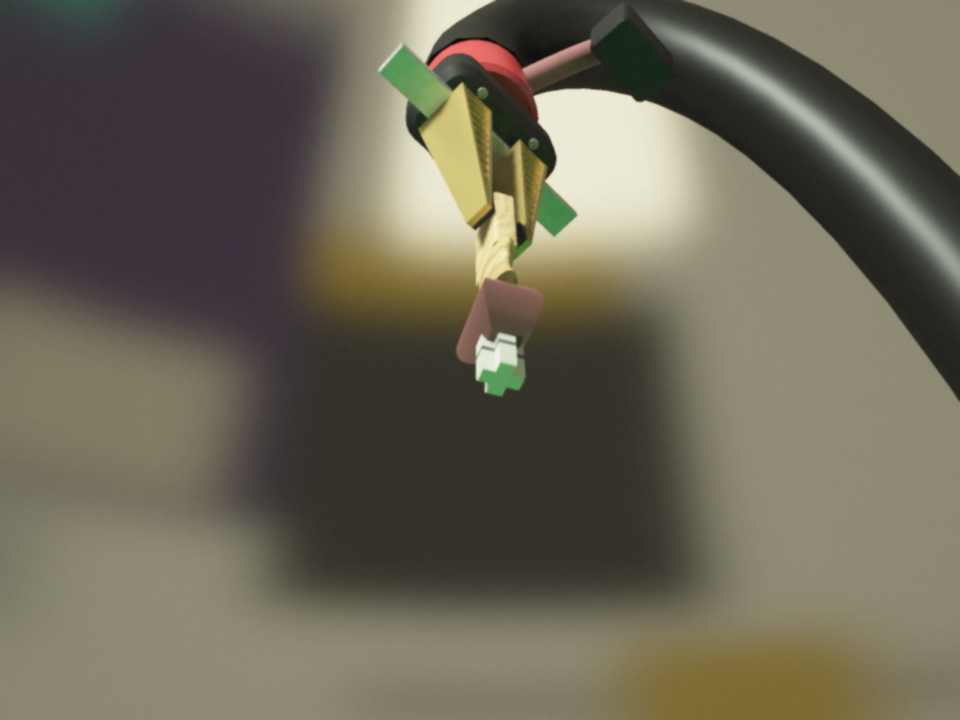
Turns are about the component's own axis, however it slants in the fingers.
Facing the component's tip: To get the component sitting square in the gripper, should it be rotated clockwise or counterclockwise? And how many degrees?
clockwise, 27°

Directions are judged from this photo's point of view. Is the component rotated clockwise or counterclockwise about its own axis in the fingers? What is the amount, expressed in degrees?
counterclockwise, 27°

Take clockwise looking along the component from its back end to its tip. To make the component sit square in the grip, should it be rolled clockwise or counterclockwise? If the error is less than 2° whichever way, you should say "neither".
counterclockwise

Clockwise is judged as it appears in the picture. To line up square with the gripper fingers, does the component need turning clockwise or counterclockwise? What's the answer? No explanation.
clockwise
